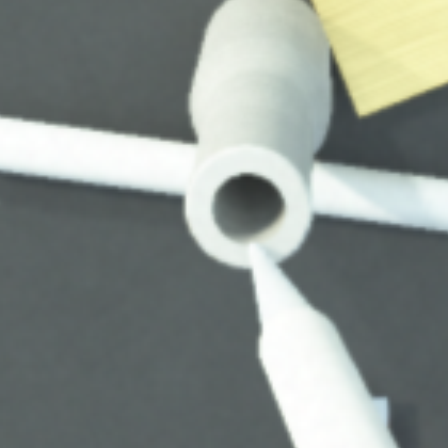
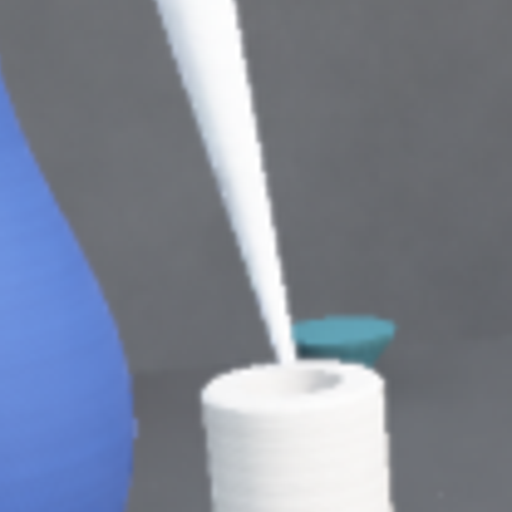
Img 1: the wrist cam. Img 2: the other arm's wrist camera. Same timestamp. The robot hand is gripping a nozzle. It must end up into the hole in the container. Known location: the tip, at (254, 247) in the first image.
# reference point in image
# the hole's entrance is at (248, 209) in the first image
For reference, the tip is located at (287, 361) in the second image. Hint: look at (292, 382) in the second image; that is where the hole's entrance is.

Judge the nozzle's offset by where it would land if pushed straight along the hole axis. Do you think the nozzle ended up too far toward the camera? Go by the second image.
No
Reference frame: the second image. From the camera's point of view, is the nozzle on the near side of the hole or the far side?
The far side.
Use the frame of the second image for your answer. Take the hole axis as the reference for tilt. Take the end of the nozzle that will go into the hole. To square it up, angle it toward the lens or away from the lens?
Toward the lens
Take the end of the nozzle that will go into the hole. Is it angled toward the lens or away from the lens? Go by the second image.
Away from the lens
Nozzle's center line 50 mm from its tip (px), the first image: (323, 398)
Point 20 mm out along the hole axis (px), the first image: (241, 268)
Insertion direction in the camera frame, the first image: [-0.07, -0.49, 0.87]
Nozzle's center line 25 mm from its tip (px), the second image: (209, 55)
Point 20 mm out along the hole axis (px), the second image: (270, 128)
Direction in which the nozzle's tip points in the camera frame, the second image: [0.19, 0.91, 0.37]
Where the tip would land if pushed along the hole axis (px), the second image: (287, 370)
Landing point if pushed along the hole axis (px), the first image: (255, 245)
